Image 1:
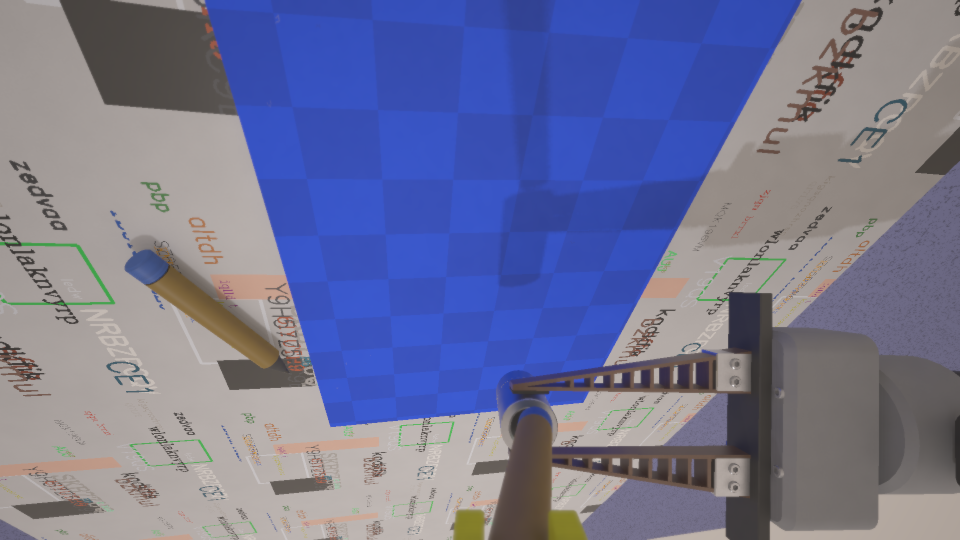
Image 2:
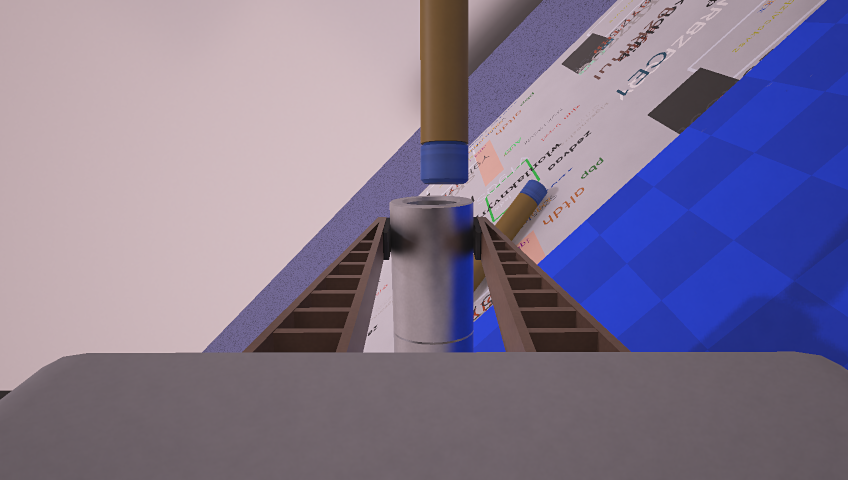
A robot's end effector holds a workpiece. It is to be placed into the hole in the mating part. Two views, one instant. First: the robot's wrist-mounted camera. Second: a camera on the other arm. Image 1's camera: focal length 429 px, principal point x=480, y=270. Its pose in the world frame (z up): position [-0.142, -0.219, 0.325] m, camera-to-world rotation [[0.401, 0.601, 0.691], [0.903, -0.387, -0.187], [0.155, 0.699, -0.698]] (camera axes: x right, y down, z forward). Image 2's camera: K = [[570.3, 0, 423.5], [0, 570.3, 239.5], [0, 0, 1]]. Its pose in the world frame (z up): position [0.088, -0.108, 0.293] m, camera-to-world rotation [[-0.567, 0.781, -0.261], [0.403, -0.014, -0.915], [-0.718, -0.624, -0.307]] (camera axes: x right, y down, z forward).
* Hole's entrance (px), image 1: x=529, y=427
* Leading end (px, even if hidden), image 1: x=535, y=422
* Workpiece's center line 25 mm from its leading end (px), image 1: x=532, y=444
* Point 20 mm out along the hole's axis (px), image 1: x=535, y=446
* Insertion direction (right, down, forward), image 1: [0.00, 0.01, 1.00]
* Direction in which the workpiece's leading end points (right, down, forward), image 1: [0.17, 0.03, 0.99]
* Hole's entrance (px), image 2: x=431, y=200
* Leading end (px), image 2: x=444, y=183
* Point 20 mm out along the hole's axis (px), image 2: x=430, y=131
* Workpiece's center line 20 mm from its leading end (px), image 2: x=444, y=113
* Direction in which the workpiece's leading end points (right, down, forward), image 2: [0.00, 1.00, 0.04]
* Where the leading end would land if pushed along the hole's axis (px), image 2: x=444, y=201
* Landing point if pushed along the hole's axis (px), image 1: x=533, y=418
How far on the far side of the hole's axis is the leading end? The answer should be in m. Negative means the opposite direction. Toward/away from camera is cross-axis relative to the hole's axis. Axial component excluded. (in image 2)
-0.0018
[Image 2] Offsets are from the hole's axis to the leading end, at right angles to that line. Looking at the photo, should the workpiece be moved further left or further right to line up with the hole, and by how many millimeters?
Further left, 4.0 mm
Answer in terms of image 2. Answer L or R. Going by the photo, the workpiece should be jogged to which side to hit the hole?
L
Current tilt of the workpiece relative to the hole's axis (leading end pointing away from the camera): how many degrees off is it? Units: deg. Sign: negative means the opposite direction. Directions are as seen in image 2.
-10
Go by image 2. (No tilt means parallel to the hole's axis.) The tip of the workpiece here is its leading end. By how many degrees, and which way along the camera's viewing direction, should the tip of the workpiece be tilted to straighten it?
10° away from the camera
